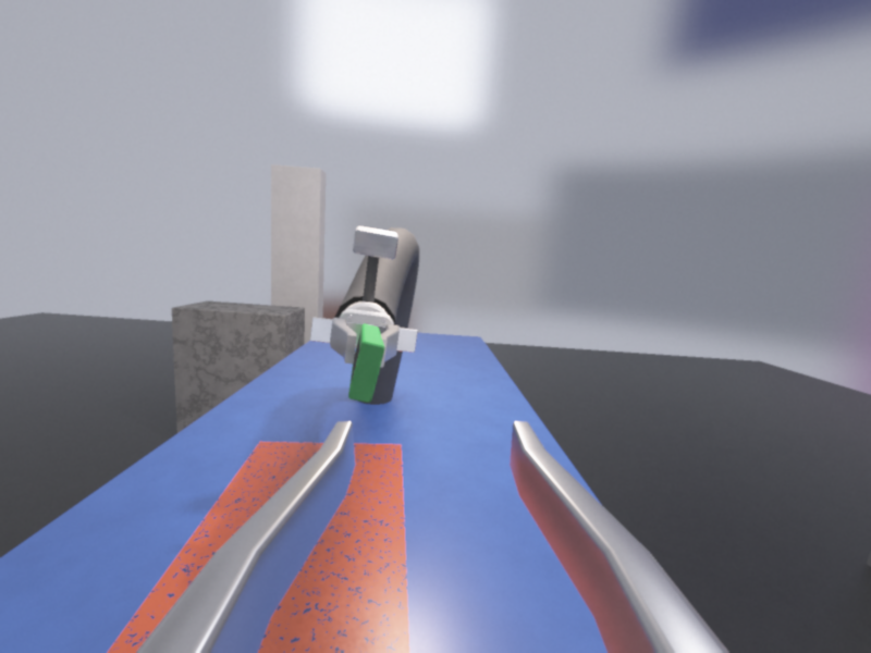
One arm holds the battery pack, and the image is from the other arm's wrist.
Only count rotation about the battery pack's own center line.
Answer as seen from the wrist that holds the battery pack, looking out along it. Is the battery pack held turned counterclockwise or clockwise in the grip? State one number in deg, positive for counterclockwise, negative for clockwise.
7.2
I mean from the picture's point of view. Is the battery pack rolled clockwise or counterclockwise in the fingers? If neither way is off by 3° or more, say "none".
Clockwise
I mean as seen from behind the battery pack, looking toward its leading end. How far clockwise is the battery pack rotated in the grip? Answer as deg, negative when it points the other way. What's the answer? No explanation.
-7.2
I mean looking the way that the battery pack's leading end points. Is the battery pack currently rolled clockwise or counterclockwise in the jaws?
Counterclockwise
